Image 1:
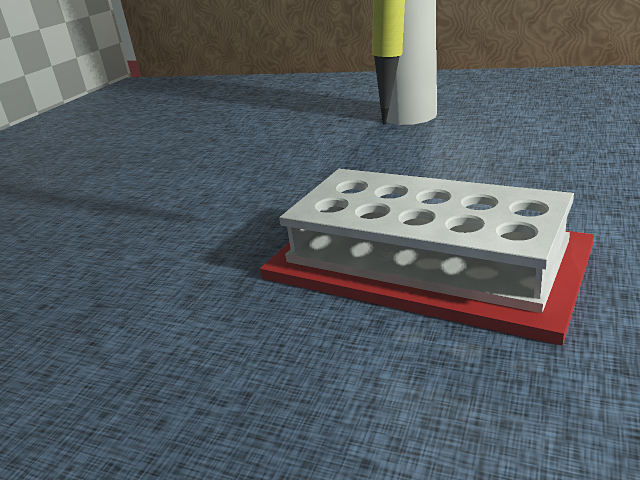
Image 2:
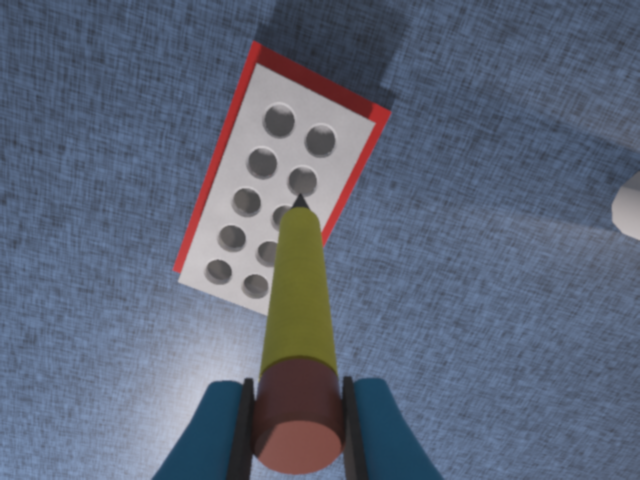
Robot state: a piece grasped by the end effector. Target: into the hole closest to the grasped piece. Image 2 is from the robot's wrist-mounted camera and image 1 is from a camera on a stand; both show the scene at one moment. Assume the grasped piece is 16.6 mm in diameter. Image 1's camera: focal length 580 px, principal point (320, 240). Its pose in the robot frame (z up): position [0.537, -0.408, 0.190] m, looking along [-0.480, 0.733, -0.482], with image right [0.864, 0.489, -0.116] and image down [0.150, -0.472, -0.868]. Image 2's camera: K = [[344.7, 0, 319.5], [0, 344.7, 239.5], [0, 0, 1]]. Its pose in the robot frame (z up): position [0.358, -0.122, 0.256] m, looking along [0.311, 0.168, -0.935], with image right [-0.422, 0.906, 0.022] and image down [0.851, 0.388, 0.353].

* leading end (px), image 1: (384, 124)
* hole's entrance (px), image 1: (391, 191)
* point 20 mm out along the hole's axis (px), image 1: (389, 161)
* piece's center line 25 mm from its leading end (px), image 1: (385, 80)
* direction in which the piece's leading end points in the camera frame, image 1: [0.01, 0.88, 0.47]
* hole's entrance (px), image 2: (302, 181)
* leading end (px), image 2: (300, 194)
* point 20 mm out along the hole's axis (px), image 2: (301, 188)
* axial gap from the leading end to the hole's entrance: 43.1 mm
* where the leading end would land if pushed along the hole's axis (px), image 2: (302, 178)
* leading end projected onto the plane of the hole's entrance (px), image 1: (388, 191)
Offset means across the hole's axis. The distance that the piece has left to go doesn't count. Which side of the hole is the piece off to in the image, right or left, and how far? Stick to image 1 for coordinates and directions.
Left, 1.7 mm
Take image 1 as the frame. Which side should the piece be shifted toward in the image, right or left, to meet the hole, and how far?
Right, 1.7 mm
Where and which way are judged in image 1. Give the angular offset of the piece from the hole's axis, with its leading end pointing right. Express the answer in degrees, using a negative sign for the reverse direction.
-6
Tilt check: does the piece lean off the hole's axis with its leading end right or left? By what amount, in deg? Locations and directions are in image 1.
6 degrees left
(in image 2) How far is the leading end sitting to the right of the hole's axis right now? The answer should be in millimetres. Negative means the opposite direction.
0.0
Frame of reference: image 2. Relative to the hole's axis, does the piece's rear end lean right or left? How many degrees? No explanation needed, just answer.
1 degree right
